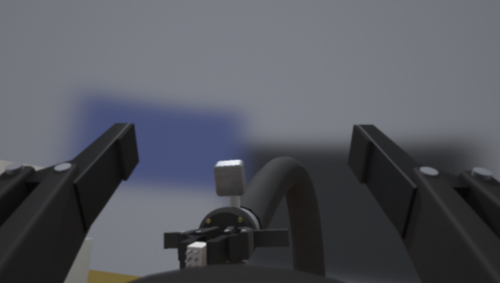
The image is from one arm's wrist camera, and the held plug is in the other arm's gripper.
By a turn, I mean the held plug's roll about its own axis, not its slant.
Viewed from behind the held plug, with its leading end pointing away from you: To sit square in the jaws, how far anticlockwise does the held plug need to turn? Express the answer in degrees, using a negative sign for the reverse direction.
-5.1

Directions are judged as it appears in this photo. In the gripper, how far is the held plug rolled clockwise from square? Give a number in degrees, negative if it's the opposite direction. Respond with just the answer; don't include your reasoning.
5.1
